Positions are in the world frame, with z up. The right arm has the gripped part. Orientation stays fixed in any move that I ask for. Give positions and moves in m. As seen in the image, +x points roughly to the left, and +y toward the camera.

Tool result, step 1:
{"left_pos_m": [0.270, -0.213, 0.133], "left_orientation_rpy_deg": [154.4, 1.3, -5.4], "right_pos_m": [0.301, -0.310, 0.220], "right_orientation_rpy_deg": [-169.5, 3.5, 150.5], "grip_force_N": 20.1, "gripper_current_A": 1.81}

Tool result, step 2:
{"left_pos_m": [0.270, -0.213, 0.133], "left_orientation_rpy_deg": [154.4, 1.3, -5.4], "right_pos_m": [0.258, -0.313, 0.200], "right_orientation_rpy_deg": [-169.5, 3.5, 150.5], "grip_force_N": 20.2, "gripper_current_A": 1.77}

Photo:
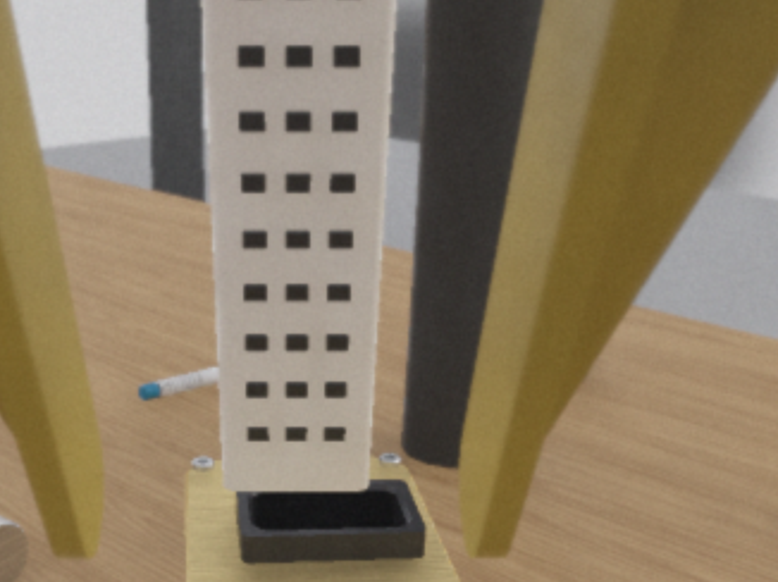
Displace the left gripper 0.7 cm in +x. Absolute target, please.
[0.277, -0.213, 0.133]
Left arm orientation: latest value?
[154.4, 1.3, -5.4]
